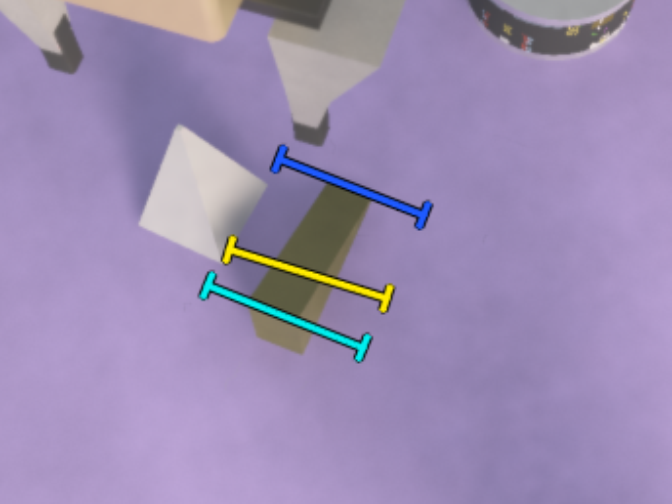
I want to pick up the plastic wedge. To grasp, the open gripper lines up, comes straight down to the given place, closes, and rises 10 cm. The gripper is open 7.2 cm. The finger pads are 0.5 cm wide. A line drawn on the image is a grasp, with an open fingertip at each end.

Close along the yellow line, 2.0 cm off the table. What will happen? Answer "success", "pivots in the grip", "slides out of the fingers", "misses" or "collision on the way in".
success
